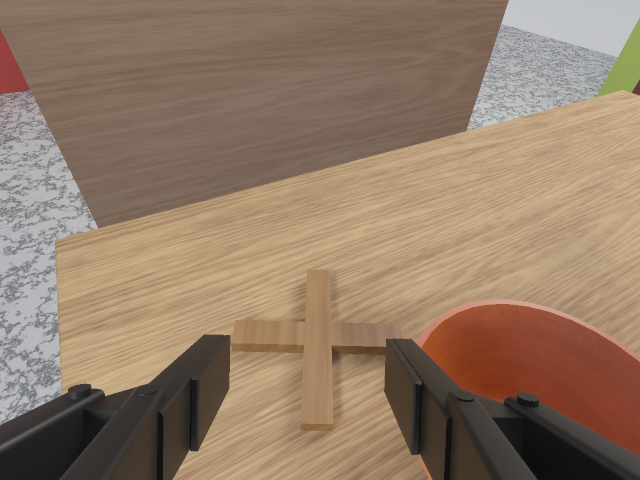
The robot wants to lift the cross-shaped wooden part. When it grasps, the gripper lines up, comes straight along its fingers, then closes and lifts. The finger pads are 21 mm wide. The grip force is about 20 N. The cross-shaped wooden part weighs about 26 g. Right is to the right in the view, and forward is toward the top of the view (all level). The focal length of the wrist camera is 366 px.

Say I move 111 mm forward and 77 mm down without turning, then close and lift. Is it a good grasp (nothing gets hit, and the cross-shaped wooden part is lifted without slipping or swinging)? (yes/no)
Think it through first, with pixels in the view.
Open fingertips: (271, 276) and (349, 278)
Their height above the table: 26 mm
Way in: clear.
Between the pads: nothing. They close 10 mm to the side of it.
Answer: no

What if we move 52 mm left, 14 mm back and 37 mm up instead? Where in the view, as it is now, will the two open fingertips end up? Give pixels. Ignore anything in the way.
(13, 334) and (226, 339)

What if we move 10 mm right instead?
(256, 362) and (410, 366)

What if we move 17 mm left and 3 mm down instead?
(186, 365) and (339, 368)
